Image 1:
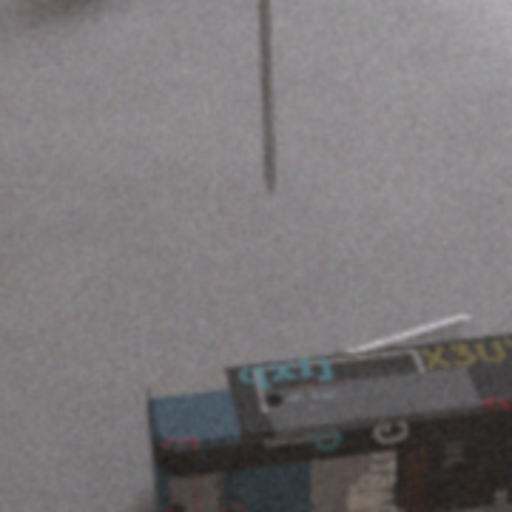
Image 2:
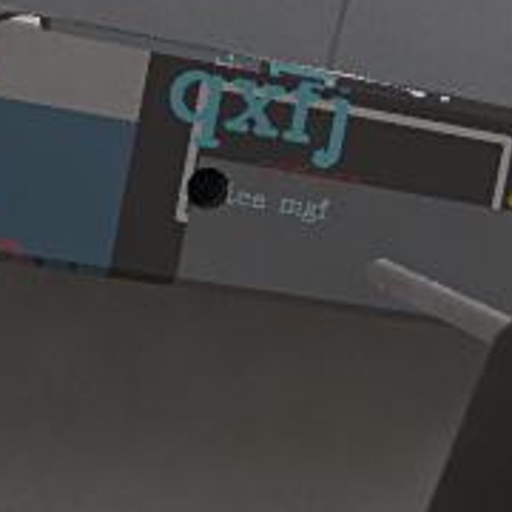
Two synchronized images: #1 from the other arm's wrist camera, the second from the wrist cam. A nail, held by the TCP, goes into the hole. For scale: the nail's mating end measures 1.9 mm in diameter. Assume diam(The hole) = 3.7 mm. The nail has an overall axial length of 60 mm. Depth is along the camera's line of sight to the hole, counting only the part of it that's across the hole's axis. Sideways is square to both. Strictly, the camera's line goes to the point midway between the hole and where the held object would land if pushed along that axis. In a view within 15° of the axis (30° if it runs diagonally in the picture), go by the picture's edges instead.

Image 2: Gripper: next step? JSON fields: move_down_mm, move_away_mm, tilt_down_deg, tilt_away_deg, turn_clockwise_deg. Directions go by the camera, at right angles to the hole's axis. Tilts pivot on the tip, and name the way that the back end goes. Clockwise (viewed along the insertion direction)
{"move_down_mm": -0.2, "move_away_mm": -0.6, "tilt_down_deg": 0, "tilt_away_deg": 0, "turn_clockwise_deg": 0}
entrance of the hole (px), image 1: x=274, y=400
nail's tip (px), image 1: x=270, y=195
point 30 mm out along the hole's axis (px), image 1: x=269, y=251
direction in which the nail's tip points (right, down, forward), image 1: [0.02, 0.81, 0.58]
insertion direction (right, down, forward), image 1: [0.02, 0.81, 0.58]
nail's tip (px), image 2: x=366, y=266
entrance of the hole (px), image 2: x=207, y=188
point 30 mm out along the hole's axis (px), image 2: x=314, y=238
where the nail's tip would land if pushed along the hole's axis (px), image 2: x=213, y=194
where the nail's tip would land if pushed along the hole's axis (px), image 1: x=277, y=401

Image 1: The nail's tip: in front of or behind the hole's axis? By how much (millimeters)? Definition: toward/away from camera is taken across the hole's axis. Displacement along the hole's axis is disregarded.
0 mm
